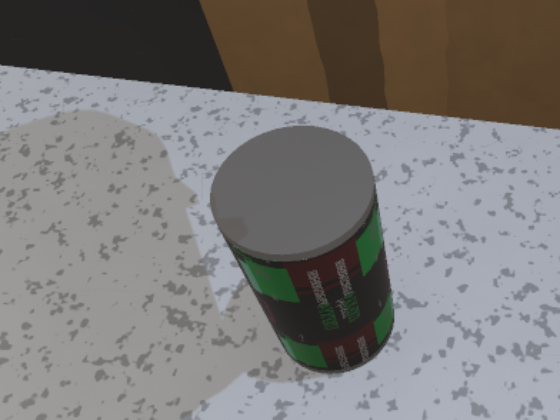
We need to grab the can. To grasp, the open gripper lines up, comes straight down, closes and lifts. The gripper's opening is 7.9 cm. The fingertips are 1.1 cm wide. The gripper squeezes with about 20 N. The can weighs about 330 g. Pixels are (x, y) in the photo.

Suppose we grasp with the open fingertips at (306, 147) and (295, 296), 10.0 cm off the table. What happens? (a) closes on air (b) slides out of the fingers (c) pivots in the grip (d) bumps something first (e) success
e
